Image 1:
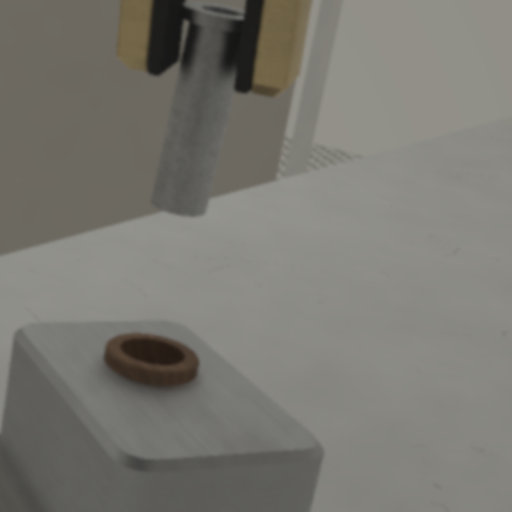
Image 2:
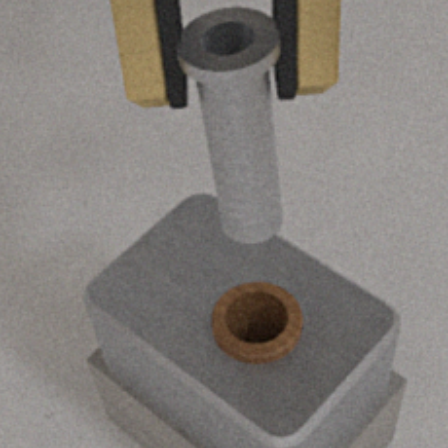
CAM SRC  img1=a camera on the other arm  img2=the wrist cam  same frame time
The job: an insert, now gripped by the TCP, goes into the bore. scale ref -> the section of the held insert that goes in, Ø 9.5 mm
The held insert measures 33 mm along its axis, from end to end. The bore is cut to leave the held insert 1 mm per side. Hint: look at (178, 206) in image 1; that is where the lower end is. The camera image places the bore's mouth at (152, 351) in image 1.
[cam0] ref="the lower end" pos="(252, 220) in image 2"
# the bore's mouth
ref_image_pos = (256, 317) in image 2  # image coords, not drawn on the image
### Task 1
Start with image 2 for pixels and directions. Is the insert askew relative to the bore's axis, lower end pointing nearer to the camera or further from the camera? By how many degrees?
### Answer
Nearer, 2 deg
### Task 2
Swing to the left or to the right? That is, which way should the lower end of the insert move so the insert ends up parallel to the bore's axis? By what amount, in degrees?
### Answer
Left, 3 deg
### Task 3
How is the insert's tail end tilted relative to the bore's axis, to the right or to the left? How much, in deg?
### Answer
Left, 3 deg
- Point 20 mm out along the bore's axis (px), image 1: (172, 243)
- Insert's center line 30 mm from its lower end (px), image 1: (218, 28)
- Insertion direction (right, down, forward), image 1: [-0.13, 0.94, 0.31]
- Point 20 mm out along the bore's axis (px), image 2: (253, 248)
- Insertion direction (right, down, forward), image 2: [0.08, 0.54, 0.84]
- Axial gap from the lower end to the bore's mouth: 26.6 mm
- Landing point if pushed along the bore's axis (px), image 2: (256, 316)
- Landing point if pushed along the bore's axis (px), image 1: (152, 351)
